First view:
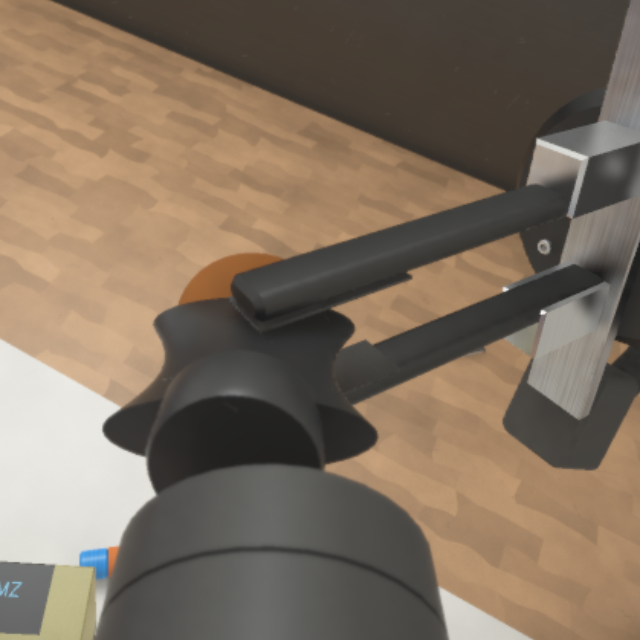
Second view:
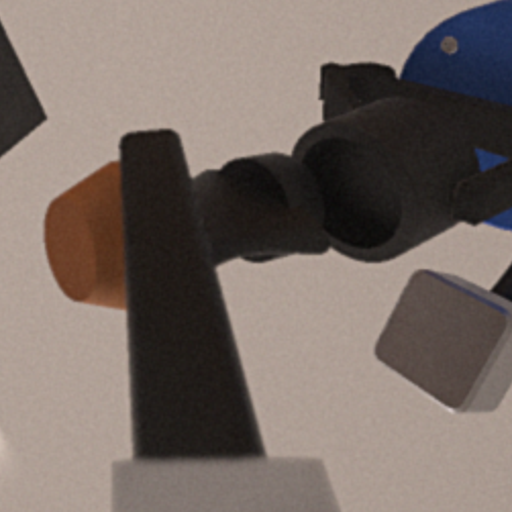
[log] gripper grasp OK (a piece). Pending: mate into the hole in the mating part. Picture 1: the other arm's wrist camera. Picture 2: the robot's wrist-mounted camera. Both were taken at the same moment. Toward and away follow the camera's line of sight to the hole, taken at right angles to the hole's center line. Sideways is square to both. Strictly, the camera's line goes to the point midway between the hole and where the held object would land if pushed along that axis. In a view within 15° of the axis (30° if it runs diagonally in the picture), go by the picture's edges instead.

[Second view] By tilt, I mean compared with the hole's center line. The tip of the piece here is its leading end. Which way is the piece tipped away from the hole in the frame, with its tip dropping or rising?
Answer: dropping

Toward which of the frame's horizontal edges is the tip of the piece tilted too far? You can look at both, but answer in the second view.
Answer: Toward the bottom edge

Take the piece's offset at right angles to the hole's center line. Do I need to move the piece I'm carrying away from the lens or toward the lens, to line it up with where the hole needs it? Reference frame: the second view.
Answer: I need to move it toward the lens.

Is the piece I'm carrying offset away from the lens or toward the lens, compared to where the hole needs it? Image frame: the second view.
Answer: It's offset away from the lens.

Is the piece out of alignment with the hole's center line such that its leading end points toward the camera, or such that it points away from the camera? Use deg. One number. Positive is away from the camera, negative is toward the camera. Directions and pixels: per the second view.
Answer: 8

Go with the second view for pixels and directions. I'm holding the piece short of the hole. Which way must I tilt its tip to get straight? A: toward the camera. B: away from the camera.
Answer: A

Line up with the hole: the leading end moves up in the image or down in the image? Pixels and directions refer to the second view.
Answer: Down

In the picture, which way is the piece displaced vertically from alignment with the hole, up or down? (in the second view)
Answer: Up
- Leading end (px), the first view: (234, 470)
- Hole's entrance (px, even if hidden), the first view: (274, 570)
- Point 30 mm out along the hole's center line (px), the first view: (279, 400)
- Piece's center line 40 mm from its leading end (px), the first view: (251, 344)
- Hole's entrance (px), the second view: (346, 193)
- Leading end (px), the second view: (282, 202)
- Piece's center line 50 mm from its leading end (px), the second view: (120, 237)
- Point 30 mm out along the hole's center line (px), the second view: (258, 234)
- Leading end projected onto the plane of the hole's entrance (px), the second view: (325, 183)
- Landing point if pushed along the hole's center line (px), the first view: (223, 571)
